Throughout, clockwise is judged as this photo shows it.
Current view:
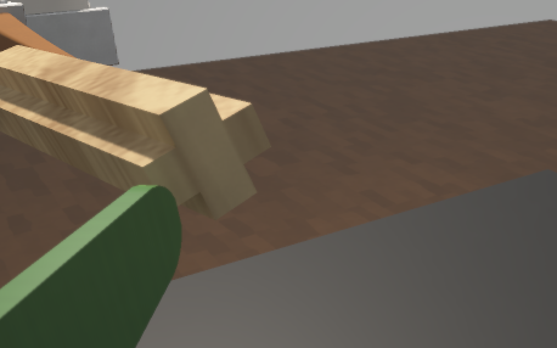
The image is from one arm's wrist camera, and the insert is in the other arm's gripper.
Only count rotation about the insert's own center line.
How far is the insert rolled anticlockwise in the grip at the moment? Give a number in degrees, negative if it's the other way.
17.7
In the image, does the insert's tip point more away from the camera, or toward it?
toward
